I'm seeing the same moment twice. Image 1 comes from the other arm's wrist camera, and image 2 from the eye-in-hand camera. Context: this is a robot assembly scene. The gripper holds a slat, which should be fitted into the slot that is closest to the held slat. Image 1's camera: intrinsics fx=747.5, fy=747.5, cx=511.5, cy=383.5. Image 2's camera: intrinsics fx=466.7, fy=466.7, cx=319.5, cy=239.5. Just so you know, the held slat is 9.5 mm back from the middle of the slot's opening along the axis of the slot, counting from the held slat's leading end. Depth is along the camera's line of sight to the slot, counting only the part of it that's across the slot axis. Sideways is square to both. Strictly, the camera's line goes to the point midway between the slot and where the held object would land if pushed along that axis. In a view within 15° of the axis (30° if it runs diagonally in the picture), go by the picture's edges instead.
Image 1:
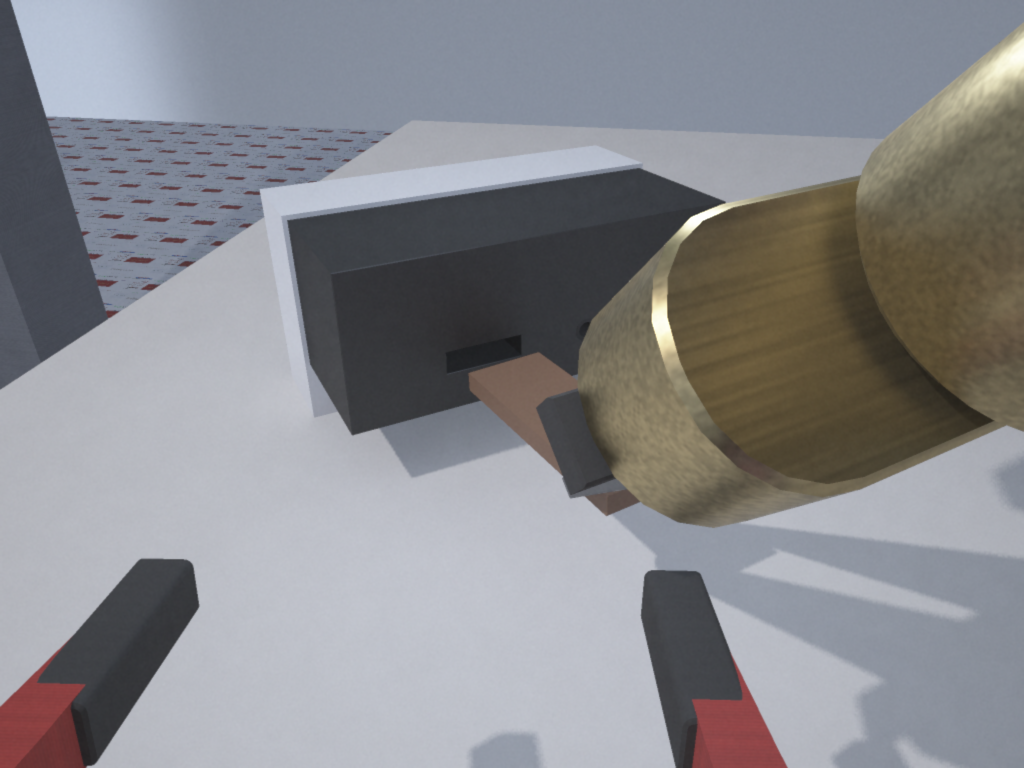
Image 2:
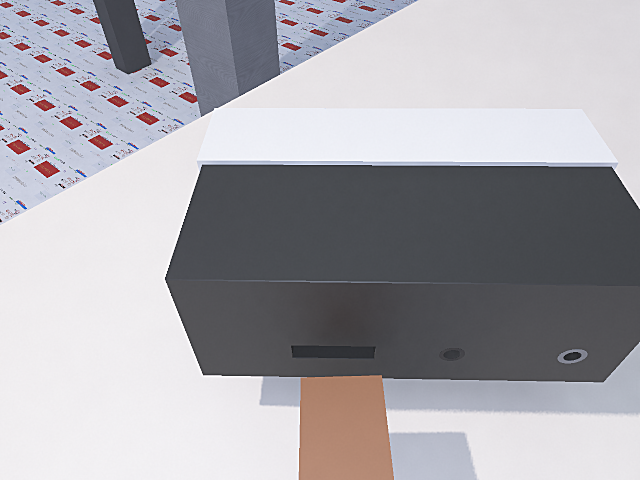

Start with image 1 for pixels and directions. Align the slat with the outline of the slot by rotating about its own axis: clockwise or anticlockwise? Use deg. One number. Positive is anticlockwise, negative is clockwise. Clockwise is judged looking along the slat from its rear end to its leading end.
-1
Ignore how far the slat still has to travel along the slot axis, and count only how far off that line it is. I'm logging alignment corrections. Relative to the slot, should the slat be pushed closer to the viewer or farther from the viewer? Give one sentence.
It should be pushed closer to the viewer.
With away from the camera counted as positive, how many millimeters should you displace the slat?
-3.9 mm
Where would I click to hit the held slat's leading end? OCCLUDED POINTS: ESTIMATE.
(504, 370)
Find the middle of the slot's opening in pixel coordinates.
(485, 354)
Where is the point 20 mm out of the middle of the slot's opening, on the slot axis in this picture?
(511, 379)
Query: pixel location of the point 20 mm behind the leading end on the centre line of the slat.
(533, 394)
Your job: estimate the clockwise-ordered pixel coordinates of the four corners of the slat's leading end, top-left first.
(468, 372), (538, 352), (538, 368), (469, 390)
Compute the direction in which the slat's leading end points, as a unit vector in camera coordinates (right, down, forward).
[-0.49, -0.41, 0.77]
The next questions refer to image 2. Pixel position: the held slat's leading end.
(341, 380)
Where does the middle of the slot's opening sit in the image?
(333, 352)
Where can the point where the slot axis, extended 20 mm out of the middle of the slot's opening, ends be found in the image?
(332, 406)
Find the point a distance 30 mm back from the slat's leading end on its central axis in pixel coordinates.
(345, 471)
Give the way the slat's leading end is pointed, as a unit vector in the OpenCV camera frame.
[-0.01, -0.69, 0.72]
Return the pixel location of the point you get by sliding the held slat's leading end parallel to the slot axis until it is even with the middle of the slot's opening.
(341, 356)
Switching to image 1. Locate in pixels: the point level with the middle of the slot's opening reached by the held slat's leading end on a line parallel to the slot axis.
(492, 359)
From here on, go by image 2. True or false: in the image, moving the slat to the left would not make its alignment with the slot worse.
True
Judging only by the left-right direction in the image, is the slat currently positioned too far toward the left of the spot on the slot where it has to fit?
No
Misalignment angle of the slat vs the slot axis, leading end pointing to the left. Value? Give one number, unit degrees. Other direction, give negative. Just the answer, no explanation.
2
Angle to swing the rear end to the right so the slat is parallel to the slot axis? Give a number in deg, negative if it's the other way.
-2
